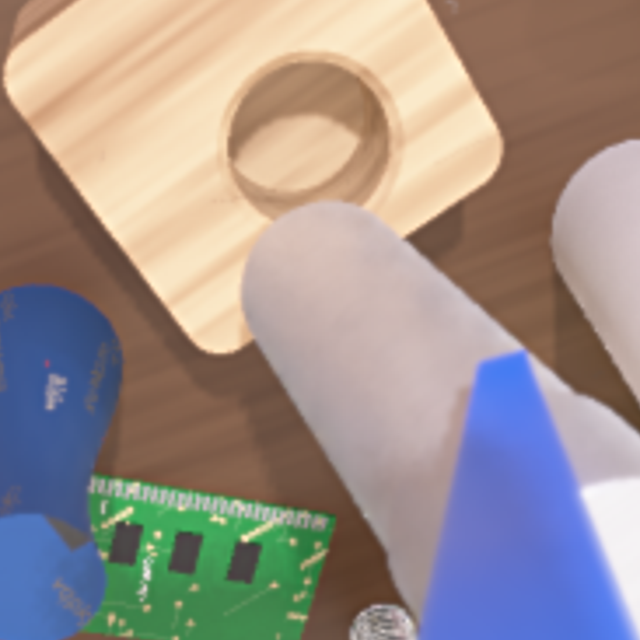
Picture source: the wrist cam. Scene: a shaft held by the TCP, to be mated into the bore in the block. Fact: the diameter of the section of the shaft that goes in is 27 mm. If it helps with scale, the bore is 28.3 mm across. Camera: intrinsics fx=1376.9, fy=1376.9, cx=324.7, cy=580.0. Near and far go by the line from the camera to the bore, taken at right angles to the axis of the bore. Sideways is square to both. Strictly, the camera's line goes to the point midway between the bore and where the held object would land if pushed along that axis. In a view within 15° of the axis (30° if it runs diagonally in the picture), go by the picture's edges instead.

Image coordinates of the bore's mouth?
(311, 149)

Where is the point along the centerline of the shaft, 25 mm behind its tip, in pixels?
(365, 336)

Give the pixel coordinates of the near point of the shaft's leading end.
(287, 222)

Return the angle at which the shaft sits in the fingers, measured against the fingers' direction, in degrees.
18

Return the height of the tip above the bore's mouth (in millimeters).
30

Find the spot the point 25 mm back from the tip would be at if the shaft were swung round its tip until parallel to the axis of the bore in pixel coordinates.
(349, 341)

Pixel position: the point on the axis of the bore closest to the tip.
(340, 197)

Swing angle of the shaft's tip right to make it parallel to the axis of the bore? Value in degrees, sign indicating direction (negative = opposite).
5

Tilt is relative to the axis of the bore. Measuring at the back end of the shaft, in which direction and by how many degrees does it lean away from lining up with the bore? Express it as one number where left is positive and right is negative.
-5°

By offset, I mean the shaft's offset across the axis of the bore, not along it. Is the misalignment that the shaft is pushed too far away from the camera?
Yes

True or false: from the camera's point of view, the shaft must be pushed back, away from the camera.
False

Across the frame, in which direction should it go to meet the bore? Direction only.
right

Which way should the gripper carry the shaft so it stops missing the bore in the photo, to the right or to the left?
It should carry it to the right.
